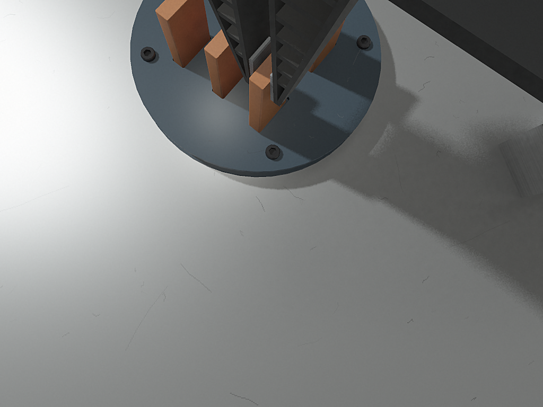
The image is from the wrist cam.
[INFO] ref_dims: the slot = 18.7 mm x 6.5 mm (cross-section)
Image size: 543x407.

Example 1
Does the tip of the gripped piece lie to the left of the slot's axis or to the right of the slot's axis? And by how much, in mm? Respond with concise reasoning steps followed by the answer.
Bottom at [267, 113], slot at [270, 110]
Gap along the axis ≈ 1.3 mm
Pushed straight in, it lands at [267, 114]
Its miss has a component of 2.9 px to the left
Scale that way ≈ 2.36 px/mm
Offset = 2.9 / 2.36 = 1.2 mm
So: left, 1.2 mm
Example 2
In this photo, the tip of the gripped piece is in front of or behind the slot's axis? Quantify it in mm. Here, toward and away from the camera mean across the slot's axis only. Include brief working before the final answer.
Bottom at [267, 113], slot at [270, 110]
Gap along the axis ≈ 1.3 mm
Pushed straight in, it lands at [267, 114]
Its miss has a component of 4.9 px toward the viewer
Scale that way ≈ 2.24 px/mm
Offset = 4.9 / 2.24 = 2.2 mm
So: in front, 2.2 mm
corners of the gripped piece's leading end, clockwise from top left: [275, 93], [286, 101], [259, 133], [248, 124]
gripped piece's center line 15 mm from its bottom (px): [269, 97]
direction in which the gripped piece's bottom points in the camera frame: [-0.06, 0.15, 0.99]
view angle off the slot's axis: 23°
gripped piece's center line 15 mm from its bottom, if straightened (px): [269, 97]
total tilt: 0°
